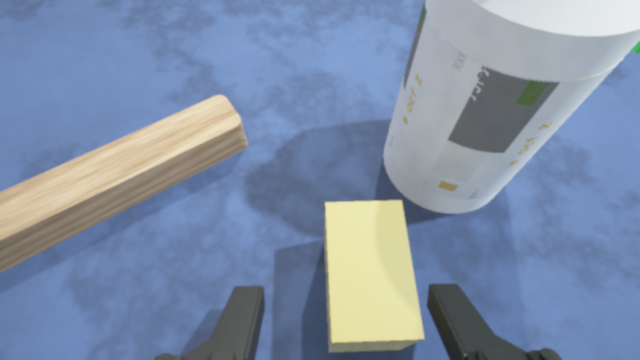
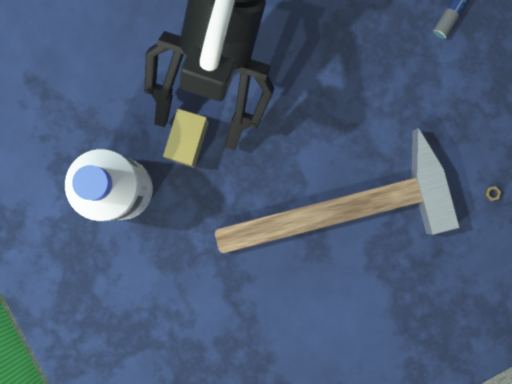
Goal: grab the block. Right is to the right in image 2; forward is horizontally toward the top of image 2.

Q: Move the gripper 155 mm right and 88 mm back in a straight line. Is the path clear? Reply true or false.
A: false
